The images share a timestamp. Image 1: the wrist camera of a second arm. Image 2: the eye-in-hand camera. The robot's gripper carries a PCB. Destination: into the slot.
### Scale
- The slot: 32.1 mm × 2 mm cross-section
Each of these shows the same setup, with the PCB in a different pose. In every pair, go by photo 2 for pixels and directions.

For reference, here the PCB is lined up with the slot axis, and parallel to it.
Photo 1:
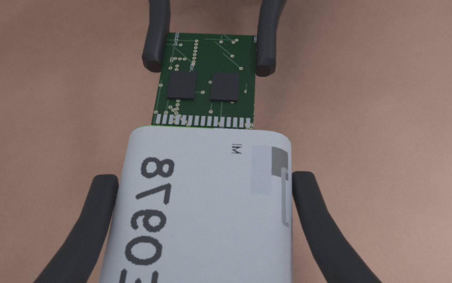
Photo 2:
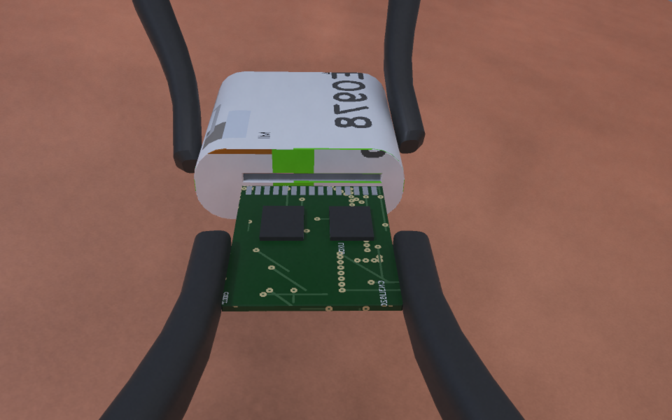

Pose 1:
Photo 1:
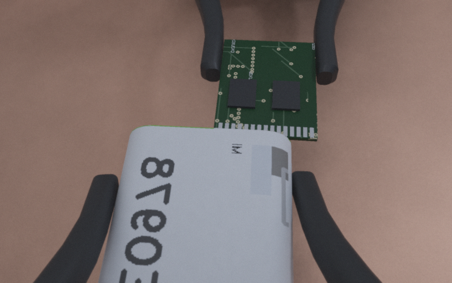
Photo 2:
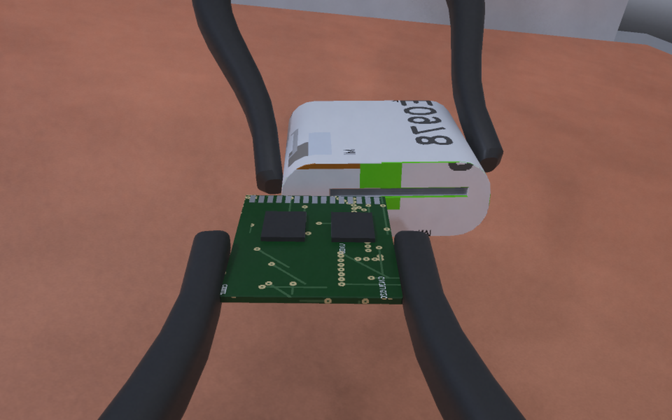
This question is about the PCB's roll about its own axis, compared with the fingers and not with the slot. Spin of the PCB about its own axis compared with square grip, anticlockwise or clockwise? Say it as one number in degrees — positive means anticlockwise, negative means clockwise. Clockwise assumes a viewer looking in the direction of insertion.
0
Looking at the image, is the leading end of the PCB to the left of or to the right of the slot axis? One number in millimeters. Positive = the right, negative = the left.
-19.3
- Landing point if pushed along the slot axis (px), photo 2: [315, 194]
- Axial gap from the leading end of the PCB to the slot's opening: 2.4 mm

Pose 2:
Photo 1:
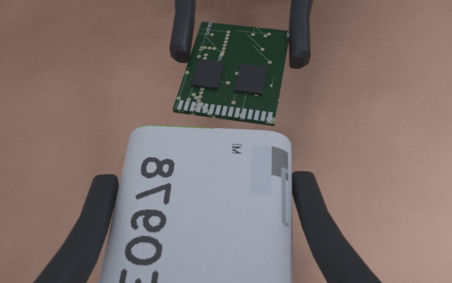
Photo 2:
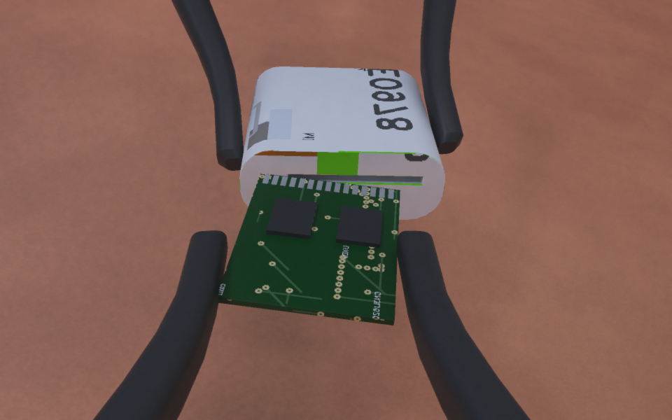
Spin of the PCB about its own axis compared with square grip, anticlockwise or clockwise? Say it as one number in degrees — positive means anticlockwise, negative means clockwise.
-3
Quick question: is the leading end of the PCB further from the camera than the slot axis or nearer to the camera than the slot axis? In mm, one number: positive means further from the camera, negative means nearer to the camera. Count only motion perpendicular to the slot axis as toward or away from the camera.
-3.8
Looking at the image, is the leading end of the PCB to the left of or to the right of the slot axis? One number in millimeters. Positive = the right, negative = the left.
-6.0
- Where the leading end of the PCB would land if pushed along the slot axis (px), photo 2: [329, 168]
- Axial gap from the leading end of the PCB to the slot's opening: 6.7 mm

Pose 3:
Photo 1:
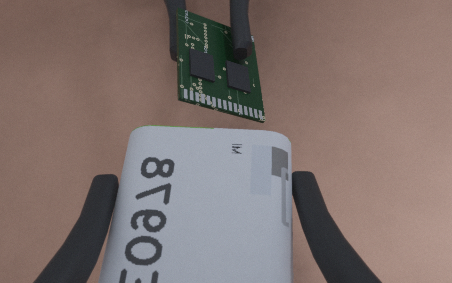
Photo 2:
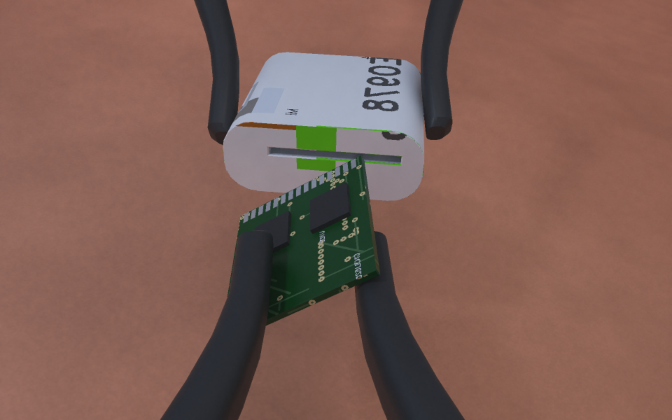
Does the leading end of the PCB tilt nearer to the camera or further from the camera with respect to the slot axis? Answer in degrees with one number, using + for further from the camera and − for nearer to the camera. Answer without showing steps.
2
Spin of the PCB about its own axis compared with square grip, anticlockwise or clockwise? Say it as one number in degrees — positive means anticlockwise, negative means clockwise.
31
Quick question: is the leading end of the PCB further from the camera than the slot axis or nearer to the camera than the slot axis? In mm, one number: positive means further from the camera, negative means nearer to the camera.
3.1
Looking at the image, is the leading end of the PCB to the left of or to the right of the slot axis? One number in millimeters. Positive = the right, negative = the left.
-5.7
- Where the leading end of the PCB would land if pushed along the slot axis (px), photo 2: [308, 160]
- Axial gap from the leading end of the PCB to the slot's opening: 12.7 mm

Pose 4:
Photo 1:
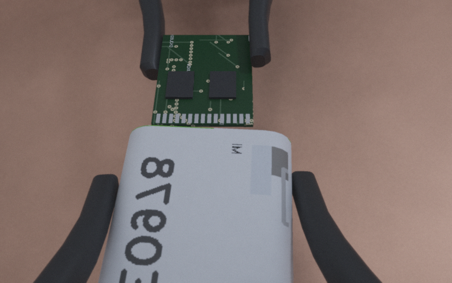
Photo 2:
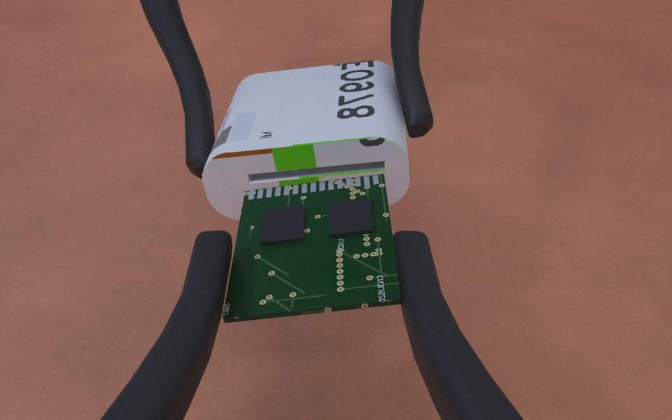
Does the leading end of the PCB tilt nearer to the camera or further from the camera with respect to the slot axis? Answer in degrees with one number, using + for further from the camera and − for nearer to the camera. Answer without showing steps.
-1
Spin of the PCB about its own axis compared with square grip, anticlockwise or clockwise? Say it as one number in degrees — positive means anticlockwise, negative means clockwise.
9
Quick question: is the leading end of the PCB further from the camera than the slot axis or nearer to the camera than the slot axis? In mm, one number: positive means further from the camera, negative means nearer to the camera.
-0.1
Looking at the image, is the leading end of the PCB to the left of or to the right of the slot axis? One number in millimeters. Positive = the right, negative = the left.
0.0
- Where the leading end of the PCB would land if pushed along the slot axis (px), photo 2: [316, 172]
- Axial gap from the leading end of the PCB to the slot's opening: 5.6 mm

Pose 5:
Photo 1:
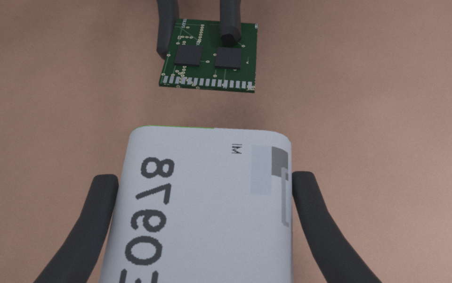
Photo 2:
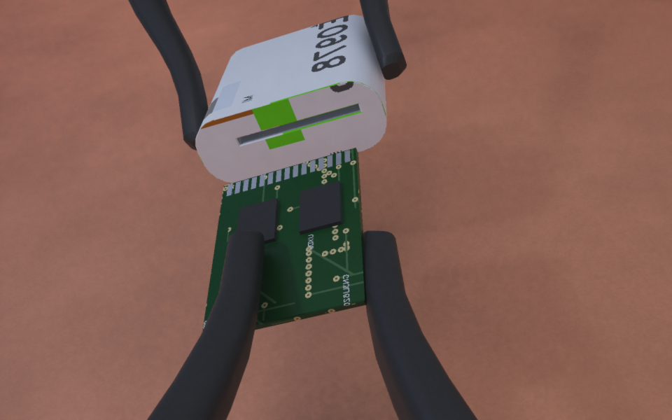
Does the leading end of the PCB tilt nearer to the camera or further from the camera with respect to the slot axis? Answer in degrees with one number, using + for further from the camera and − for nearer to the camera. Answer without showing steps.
-10
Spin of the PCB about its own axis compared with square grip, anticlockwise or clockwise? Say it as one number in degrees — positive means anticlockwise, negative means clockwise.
22
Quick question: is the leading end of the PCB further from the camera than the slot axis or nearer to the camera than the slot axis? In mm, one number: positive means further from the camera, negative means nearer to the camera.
-0.1
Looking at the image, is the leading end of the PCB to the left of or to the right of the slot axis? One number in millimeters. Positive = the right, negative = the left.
0.0
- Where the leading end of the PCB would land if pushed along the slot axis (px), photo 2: [297, 125]
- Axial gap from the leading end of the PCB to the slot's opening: 20.3 mm
